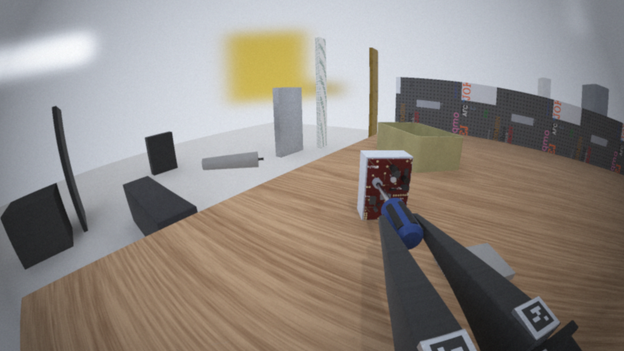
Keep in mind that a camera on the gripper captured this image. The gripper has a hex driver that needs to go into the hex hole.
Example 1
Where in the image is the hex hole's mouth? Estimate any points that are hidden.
(378, 184)
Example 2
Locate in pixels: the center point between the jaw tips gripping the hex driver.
(397, 216)
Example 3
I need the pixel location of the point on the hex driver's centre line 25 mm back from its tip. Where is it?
(386, 197)
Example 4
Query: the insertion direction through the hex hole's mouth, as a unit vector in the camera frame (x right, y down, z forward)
[-0.02, -0.35, 0.94]
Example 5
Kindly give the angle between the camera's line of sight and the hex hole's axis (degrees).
28
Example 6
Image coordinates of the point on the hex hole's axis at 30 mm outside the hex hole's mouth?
(388, 198)
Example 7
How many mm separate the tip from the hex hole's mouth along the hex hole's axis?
3 mm
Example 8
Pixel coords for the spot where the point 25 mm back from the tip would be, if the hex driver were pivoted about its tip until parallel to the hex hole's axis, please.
(387, 197)
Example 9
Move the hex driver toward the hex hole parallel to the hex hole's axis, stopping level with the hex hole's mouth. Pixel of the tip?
(378, 184)
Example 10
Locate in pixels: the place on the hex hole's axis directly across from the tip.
(379, 185)
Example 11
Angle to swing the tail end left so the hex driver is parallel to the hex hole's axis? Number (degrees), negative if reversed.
-3
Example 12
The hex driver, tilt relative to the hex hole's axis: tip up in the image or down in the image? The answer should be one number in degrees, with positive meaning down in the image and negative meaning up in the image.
0
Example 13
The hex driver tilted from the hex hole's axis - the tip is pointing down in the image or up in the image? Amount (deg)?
0 deg
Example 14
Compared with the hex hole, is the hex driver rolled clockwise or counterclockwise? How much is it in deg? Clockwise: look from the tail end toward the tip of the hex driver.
Can't tell exactly from this view: probably between 1 deg counterclockwise and 50 deg counterclockwise. I'd look again from closer, or from another side.
